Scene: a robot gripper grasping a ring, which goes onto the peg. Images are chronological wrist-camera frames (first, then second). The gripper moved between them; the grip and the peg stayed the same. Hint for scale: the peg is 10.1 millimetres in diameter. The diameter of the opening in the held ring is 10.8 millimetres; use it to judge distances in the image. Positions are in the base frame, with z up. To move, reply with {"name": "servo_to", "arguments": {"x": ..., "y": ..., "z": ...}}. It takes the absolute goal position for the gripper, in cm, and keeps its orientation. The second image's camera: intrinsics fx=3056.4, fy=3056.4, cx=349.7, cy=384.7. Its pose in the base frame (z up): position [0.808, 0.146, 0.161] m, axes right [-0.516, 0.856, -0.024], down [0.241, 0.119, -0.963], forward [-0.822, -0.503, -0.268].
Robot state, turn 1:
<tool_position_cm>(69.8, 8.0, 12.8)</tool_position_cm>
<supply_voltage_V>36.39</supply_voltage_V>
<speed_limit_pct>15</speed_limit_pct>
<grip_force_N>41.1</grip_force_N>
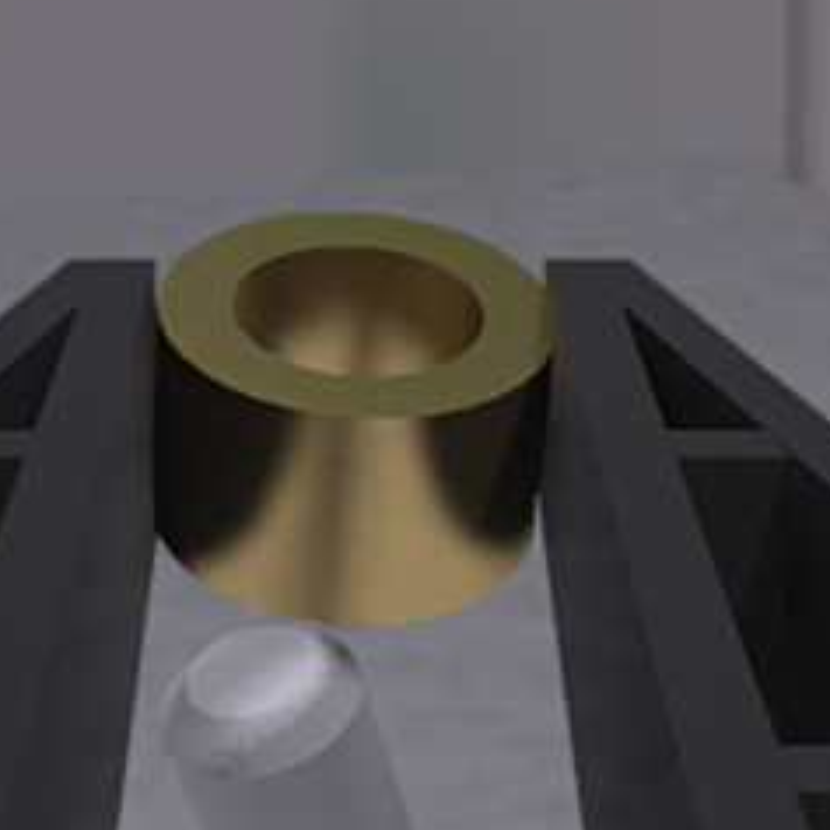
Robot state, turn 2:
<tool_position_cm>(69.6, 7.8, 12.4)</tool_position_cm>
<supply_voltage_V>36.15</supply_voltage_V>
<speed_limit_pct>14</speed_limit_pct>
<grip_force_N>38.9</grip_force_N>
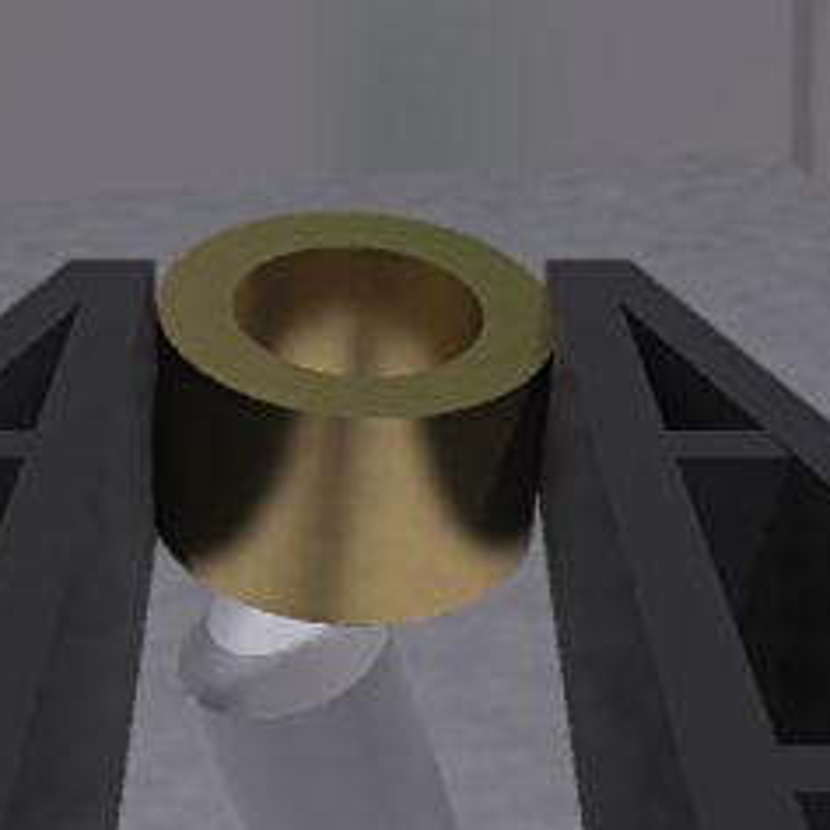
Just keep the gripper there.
{"name": "servo_to", "arguments": {"x": 69.6, "y": 7.8, "z": 12.4}}
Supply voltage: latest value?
36.15 V
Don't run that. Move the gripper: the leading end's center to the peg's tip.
{"name": "servo_to", "arguments": {"x": 69.6, "y": 7.4, "z": 11.9}}
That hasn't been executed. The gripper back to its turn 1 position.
{"name": "servo_to", "arguments": {"x": 69.8, "y": 8.0, "z": 12.8}}
